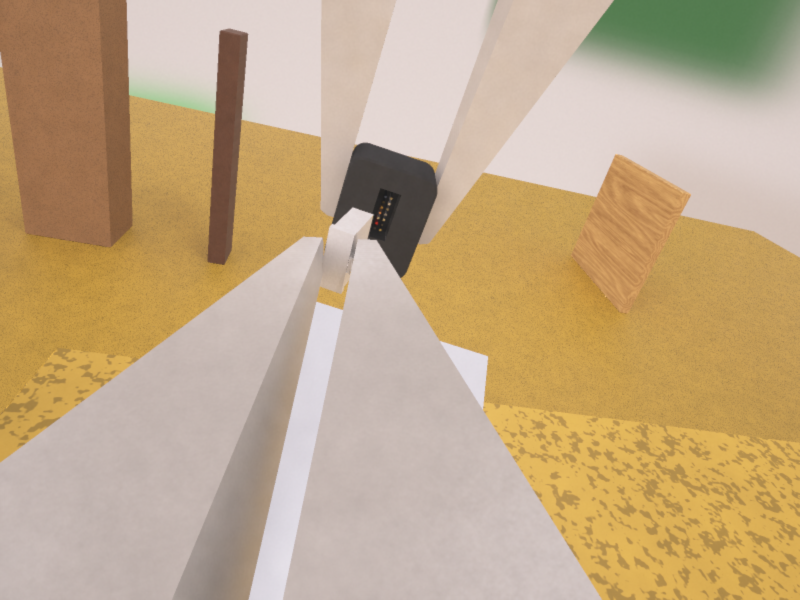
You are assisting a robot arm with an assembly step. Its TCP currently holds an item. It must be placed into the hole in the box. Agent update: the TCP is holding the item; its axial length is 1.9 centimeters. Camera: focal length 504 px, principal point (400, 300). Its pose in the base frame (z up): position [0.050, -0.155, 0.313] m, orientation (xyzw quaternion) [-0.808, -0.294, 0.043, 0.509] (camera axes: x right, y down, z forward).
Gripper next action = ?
Swing the item's back end 14° right, pivoting on its leading end. Roll it 4° clockwise, as seen from its back end. Shift the item 7.1 mm right. Then guide it straight in.

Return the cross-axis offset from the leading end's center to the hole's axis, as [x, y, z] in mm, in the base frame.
[6.0, 3.8, 0.3]

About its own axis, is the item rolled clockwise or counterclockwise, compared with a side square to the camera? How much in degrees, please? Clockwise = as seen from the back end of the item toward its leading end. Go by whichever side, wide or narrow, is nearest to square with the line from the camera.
25° counterclockwise

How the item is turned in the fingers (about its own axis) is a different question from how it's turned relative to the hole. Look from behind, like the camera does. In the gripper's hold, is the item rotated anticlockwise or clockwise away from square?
It's rotated clockwise by 12 degrees.

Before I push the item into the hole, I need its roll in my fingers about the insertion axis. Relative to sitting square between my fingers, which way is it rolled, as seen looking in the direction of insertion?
Clockwise

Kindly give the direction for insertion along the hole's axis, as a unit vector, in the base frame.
[-0.54, 0.84, 0.05]

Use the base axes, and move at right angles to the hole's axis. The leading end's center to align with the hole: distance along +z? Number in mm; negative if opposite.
0.3

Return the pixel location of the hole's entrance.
(382, 215)

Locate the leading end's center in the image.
(357, 236)

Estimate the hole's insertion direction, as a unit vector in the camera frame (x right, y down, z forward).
[0.00, -0.53, 0.85]

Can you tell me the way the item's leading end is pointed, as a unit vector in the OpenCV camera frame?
[0.24, -0.46, 0.85]

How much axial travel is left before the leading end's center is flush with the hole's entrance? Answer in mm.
19.4 mm

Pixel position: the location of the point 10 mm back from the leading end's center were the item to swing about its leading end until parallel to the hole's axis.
(354, 251)

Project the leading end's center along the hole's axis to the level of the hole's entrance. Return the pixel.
(361, 211)

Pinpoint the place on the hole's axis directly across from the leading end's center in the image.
(380, 240)
